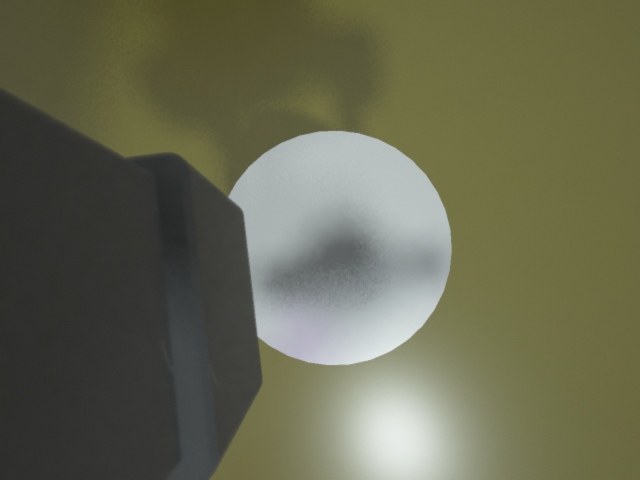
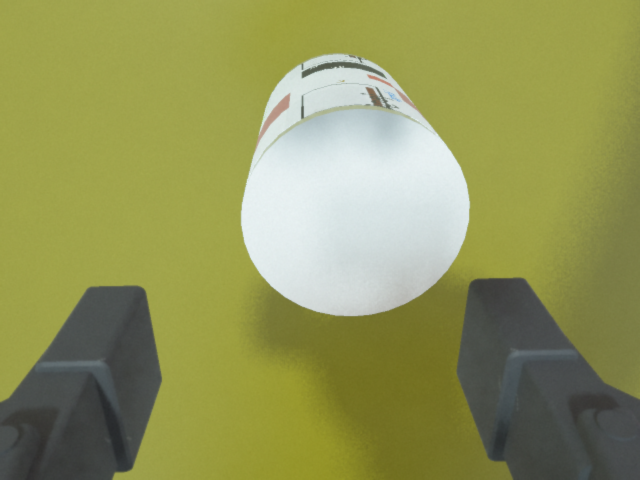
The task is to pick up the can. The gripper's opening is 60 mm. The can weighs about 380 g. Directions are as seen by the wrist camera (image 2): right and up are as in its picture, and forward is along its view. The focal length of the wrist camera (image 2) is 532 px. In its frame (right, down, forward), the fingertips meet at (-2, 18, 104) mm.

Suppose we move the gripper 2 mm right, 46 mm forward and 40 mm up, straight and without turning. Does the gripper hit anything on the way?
No.

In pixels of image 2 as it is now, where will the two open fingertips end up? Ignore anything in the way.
(213, 164) and (425, 161)

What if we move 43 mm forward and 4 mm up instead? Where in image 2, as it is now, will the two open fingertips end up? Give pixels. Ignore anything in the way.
(203, 294) and (420, 290)

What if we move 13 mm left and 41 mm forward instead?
(155, 309) and (376, 304)

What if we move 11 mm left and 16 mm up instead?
(96, 252) and (403, 246)

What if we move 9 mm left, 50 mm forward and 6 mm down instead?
(178, 327) and (385, 322)

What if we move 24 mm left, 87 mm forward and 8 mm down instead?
(164, 315) and (331, 311)

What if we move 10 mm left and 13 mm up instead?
(103, 271) and (410, 265)
